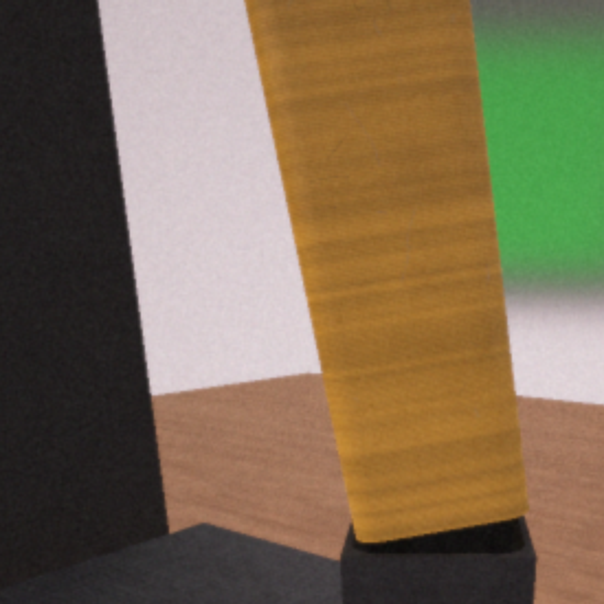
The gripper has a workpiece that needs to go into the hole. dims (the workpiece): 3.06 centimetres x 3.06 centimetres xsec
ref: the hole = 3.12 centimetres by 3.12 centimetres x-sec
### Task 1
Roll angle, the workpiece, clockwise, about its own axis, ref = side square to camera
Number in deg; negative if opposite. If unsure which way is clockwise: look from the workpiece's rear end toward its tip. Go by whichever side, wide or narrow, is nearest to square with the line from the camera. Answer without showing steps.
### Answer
-2
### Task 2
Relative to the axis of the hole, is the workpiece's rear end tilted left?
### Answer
yes
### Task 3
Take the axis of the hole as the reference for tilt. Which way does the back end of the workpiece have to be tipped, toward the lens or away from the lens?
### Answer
Toward the lens
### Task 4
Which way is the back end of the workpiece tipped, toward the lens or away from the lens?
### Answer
Away from the lens
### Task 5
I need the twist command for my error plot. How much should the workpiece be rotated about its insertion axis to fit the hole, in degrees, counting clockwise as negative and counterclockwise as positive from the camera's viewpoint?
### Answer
-5°
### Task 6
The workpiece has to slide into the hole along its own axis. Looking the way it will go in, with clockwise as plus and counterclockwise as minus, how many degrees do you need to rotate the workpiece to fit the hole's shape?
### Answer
+5°
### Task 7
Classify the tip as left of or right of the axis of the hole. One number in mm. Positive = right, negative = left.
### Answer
0
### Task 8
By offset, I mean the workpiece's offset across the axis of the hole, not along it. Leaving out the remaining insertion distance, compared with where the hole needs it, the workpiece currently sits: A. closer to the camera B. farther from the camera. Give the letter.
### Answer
A
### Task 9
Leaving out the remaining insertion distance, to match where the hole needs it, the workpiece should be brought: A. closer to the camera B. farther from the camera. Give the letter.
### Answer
B
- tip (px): (437, 503)
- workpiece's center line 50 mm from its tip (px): (391, 217)
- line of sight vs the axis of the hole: 69°
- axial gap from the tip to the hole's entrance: 5 mm
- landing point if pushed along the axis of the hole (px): (437, 526)
